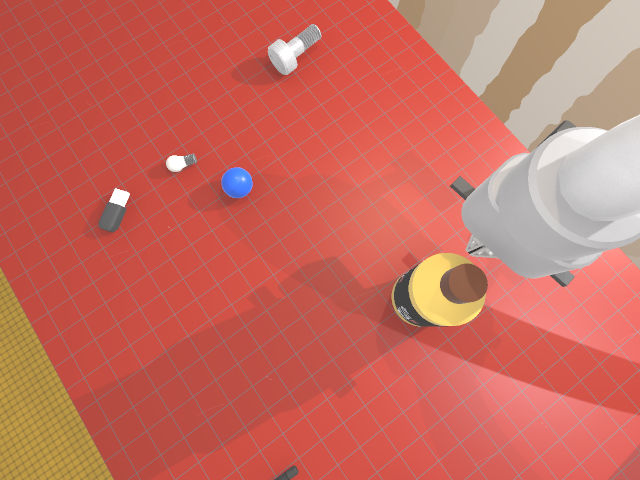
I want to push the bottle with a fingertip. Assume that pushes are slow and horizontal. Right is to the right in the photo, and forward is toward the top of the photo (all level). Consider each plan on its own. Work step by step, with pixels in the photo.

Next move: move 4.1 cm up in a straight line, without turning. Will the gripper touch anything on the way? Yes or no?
Path of the gripper's tip: (471, 249) to (488, 240)
Height above the table: 4.0 cm to 8.2 cm
Nothing is in the way.
Answer: No

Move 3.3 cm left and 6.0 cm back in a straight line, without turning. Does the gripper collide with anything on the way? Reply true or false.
Path of the gripper's tip: (471, 249) to (443, 309)
Height above the table: 4.0 cm to 4.0 cm
After 2.5 cm, the body of the gripper hits the bottle at (481, 270).
Answer: true
